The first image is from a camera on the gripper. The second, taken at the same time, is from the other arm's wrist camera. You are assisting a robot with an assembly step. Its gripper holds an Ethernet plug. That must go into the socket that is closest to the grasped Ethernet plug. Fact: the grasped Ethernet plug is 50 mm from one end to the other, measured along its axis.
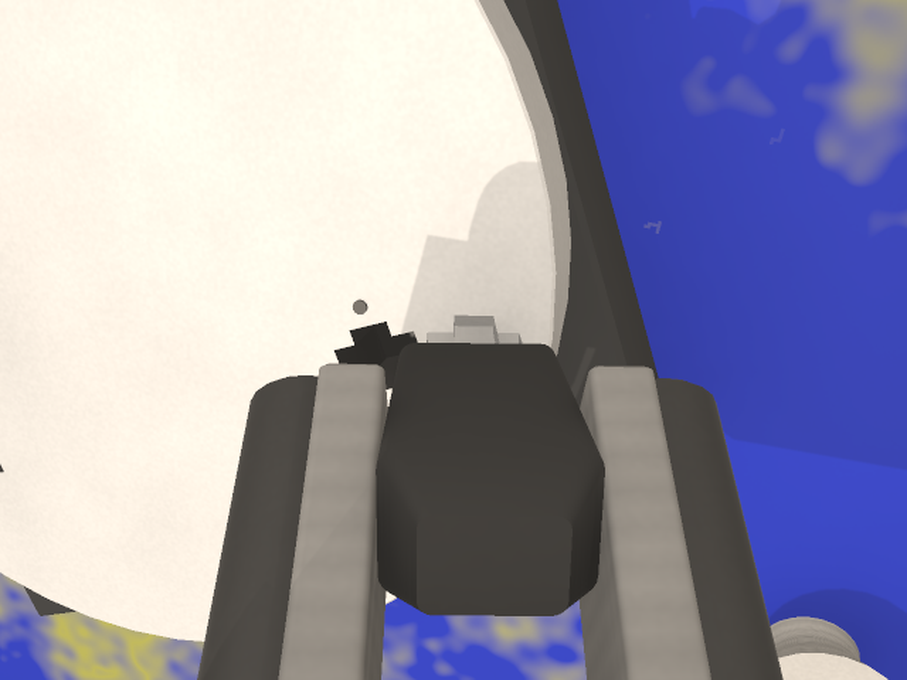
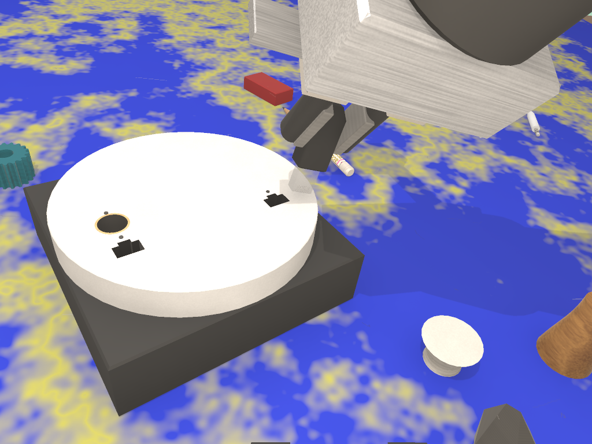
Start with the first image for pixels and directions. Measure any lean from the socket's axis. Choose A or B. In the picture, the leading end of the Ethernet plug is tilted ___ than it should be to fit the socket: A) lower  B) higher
A
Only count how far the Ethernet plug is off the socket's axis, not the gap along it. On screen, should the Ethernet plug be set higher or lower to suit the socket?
lower
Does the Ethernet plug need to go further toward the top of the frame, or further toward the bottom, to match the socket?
Further toward the bottom
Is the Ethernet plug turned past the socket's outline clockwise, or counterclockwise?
clockwise
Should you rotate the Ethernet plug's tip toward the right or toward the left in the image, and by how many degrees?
Toward the right, 15°
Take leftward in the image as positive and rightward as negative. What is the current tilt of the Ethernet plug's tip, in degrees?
15°
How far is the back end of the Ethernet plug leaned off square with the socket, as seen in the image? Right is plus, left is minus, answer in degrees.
15°
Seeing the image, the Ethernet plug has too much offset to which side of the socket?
The right
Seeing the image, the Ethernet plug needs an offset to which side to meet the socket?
The left
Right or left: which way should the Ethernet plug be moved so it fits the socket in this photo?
left
